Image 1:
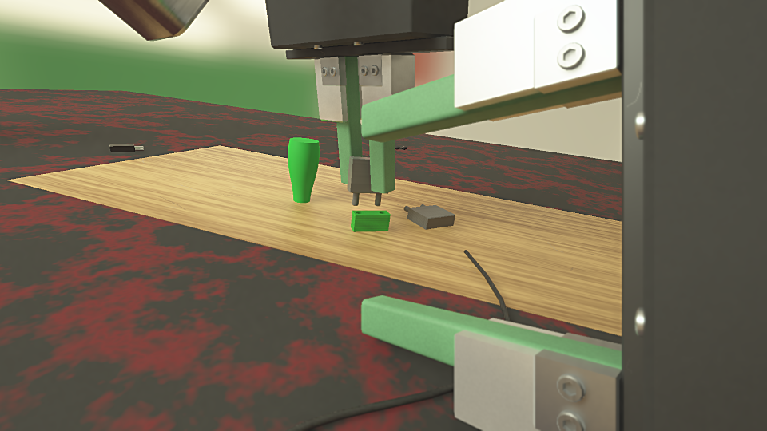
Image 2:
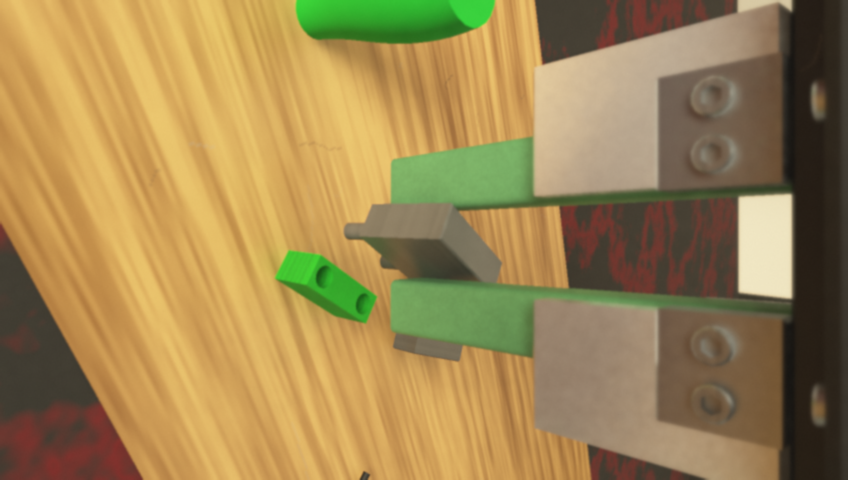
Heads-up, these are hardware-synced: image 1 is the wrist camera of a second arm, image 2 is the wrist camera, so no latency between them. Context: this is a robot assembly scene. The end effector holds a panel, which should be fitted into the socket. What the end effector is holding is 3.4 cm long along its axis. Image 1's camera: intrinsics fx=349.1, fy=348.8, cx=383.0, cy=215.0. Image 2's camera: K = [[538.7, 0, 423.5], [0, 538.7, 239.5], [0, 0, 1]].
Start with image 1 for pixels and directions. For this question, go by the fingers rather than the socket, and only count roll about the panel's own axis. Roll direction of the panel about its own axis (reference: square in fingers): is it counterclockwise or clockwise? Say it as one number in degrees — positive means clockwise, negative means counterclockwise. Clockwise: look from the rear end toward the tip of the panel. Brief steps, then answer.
Across its tip, its midline runs from (352, 205) to (380, 205)
Square in the fingers, that would run from (355, 207) to (376, 203)
So it's rolled about 29° clockwise
=> +29
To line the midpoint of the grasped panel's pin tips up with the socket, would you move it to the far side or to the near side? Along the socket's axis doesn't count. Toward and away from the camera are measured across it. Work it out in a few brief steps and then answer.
Image 1: tip at (366, 205), socket at (371, 212)
Image 2: tip at (366, 246), socket at (344, 291)
Let g be the gap along the axis, d the offset away from image 1's camera, and s the offset to the right in image 1
s ≈ -4.1 mm
In image 1 it looks 4.5 mm out along the axis: 0.94 g + 0.33 d = 4.5
In image 2 it looks -12.8 mm across the axis (down is positive): -0.8 d + 0.6 s = -12.8
Solving: g = 0.2 mm, d = 12.9 mm
=> Near side
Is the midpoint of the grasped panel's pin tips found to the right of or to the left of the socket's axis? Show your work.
Tip at (366, 205), socket at (371, 212)
Gap along the axis ≈ 0.3 mm
Pushed straight in, it lands at (366, 205)
Its miss has a component of 5.9 px left
Scale that way ≈ 1.43 px/mm
Offset = 5.9 / 1.43 = 4.1 mm
=> Left
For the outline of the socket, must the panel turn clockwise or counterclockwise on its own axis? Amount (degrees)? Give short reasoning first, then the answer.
Across its tip, its midline runs from (352, 205) to (380, 205)
Matched to the socket, that would run from (352, 205) to (380, 205)
So it's rolled about 0°
=> 0 deg
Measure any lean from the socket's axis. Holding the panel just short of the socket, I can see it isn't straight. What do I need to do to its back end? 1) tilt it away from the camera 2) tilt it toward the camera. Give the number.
2
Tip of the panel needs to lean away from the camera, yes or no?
Yes
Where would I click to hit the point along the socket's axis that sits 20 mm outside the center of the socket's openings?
(374, 184)
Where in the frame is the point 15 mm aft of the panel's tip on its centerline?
(368, 185)
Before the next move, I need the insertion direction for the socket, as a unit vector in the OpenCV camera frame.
[-0.12, 0.93, 0.34]
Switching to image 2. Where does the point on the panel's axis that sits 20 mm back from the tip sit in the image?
(426, 249)
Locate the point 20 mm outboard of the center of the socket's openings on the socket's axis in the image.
(403, 302)
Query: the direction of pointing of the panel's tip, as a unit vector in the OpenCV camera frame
[-0.81, -0.03, 0.58]
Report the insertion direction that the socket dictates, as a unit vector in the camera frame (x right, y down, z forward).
[-0.79, -0.08, 0.61]
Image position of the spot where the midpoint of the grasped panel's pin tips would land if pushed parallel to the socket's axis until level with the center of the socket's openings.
(365, 246)
